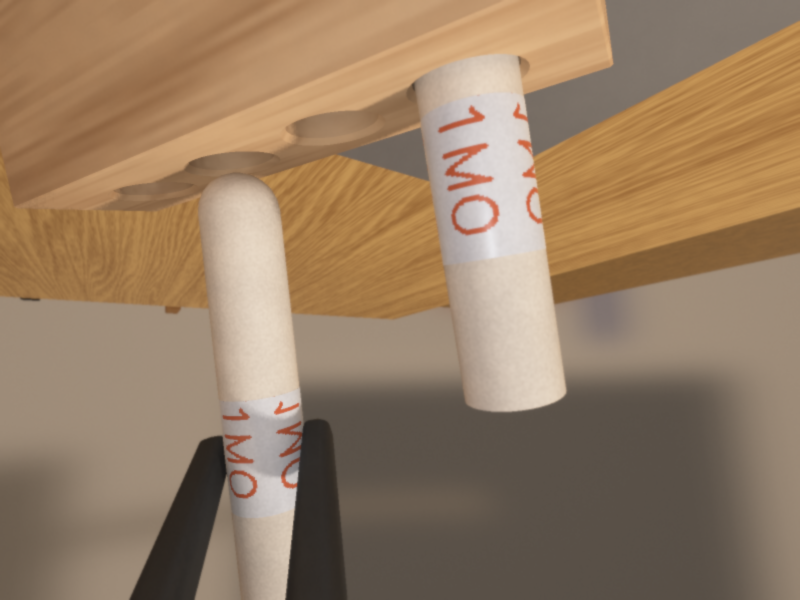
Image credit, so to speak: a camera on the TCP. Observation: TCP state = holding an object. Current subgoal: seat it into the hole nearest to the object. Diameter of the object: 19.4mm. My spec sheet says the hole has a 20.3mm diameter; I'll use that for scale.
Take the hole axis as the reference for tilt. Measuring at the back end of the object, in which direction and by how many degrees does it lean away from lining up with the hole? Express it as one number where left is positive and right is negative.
+4°

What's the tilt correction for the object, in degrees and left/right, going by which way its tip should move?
4° left

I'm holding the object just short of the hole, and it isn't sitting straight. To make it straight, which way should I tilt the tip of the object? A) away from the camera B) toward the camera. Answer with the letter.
B

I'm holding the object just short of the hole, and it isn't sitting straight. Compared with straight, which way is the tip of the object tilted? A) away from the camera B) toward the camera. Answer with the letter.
A
